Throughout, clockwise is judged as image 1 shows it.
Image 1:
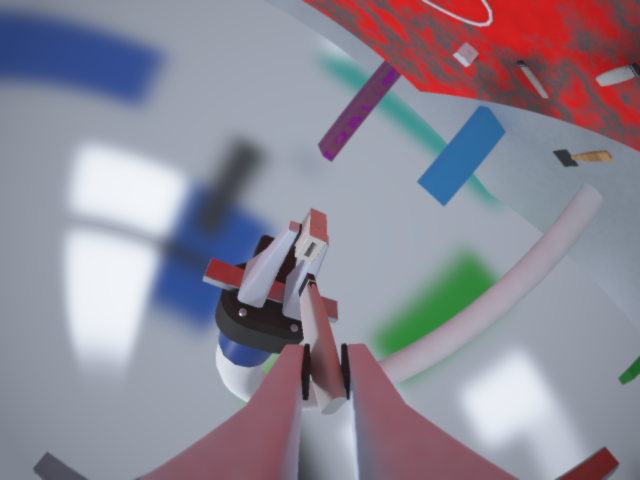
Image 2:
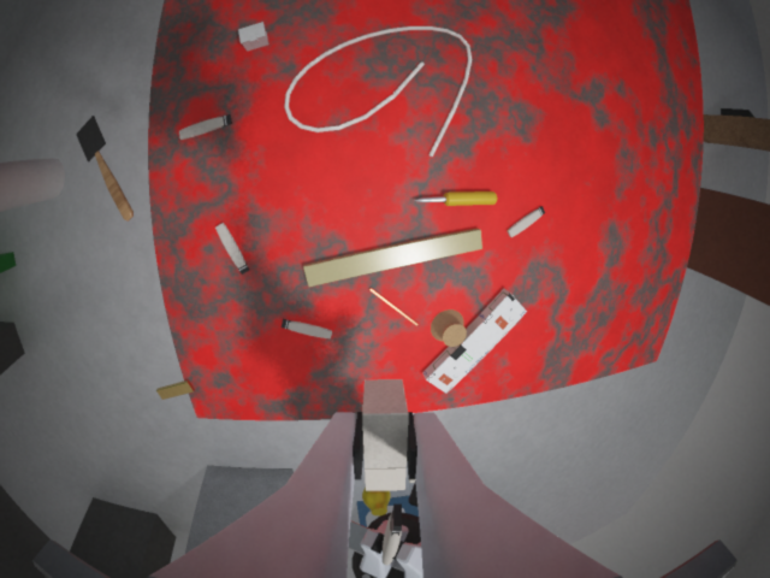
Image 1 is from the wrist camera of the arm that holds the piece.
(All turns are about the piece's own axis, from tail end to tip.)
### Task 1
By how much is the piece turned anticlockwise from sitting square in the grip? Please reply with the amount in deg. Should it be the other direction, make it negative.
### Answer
-26
